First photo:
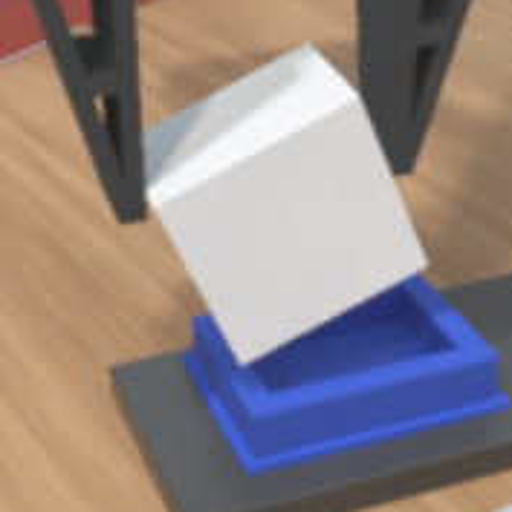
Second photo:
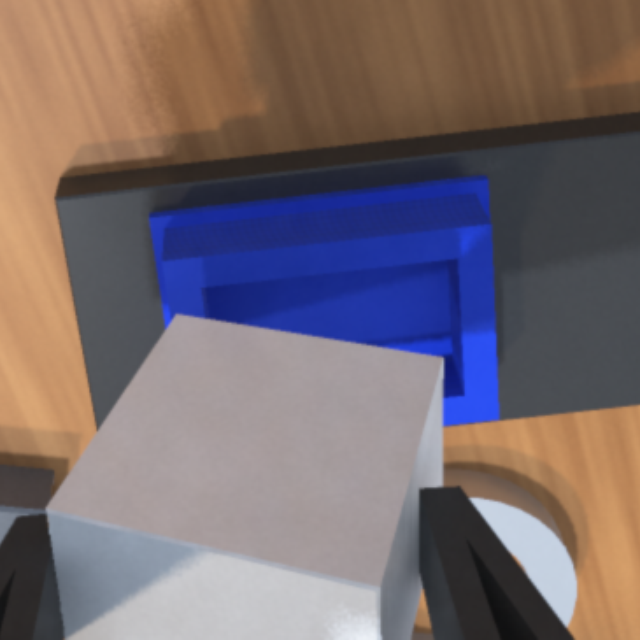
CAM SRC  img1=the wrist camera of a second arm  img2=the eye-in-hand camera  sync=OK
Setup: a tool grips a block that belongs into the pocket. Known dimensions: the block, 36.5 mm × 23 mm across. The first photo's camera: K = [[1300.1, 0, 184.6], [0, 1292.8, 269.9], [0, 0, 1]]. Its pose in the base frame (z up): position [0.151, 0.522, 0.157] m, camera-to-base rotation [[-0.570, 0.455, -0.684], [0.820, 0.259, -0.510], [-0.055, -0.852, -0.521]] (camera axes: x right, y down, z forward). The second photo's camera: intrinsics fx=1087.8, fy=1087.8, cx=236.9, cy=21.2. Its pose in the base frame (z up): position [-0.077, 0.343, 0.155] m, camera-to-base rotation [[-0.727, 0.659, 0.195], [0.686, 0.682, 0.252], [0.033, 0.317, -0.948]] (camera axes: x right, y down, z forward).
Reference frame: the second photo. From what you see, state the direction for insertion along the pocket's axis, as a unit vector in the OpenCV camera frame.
[-0.03, -0.32, 0.95]

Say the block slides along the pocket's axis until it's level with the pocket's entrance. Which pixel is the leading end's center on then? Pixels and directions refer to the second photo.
x=299, y=346

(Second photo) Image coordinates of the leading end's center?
x=307, y=405

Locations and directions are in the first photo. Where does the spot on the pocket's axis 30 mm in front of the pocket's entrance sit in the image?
x=340, y=194

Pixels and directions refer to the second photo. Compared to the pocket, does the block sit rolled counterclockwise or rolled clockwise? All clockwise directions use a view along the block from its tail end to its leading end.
Clockwise

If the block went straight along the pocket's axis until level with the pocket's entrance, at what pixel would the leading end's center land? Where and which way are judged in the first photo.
x=312, y=342

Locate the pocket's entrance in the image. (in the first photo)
x=339, y=336

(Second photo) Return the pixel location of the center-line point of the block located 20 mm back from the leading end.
x=261, y=513

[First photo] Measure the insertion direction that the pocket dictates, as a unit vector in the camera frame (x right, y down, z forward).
[0.05, 0.85, 0.52]

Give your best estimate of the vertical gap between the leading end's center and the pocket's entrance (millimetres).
13 mm

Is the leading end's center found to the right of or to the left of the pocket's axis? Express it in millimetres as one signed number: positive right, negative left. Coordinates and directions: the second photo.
-5

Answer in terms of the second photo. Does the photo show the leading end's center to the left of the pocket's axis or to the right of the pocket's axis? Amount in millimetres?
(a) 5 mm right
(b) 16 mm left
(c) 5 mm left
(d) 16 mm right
c

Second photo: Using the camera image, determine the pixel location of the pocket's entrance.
x=336, y=343

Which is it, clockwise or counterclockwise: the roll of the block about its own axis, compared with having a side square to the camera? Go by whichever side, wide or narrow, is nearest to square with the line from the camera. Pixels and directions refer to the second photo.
Counterclockwise

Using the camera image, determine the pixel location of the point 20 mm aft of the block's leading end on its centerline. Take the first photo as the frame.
x=272, y=199

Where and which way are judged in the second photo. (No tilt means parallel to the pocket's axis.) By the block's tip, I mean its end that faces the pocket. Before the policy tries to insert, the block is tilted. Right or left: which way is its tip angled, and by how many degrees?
Right, 21.4 degrees

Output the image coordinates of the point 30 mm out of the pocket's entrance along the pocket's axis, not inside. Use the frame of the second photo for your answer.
x=365, y=491

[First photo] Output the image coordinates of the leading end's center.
x=312, y=282
